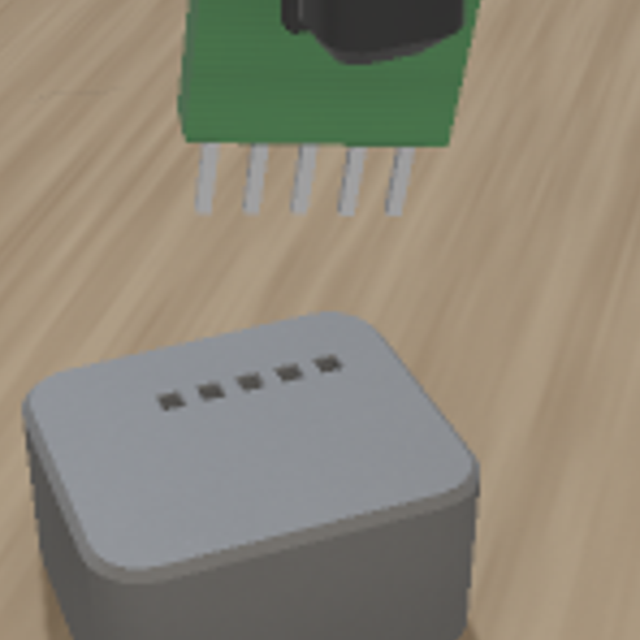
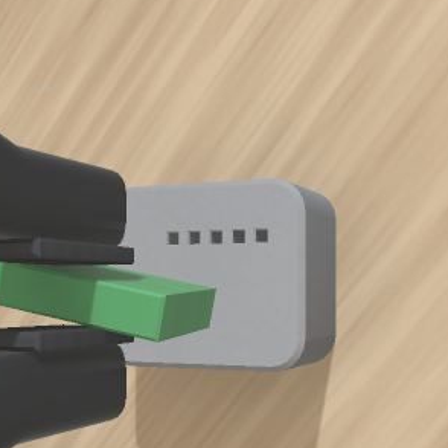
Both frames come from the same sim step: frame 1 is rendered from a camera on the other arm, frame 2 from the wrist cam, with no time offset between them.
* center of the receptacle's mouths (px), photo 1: [250, 382]
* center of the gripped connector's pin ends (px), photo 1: [298, 210]
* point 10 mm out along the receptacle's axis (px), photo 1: [248, 282]
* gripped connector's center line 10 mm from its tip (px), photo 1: [318, 85]
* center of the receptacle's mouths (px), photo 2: [215, 237]
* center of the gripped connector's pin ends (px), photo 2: [157, 289]
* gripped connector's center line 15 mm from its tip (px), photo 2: [108, 295]
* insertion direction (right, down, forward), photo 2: [0.41, 0.00, 0.91]
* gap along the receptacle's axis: 20.6 mm
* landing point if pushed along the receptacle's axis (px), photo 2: [222, 290]
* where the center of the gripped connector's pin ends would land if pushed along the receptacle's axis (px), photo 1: [297, 432]
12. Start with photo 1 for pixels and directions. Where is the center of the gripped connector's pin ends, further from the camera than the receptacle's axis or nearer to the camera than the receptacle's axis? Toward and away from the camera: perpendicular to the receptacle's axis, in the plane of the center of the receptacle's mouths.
nearer
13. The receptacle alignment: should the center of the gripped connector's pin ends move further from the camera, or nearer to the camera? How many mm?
further, 6.8 mm
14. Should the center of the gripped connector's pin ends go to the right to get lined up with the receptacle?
no
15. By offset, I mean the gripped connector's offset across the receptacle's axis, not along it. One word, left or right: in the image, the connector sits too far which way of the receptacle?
right
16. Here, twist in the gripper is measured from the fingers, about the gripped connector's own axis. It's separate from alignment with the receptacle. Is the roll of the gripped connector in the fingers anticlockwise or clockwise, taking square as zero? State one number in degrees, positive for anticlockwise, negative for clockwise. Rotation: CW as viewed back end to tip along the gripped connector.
-12
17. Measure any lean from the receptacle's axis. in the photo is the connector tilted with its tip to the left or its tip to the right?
left
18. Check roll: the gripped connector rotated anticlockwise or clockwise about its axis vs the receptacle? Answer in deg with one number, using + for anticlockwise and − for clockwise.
-12
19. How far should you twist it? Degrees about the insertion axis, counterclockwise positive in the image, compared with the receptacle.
+12
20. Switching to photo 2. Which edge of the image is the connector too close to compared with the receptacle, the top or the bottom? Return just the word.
bottom
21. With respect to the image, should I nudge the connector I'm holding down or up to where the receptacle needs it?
up
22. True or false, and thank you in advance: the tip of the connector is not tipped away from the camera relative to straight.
False
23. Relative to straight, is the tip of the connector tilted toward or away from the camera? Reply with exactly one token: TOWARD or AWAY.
AWAY
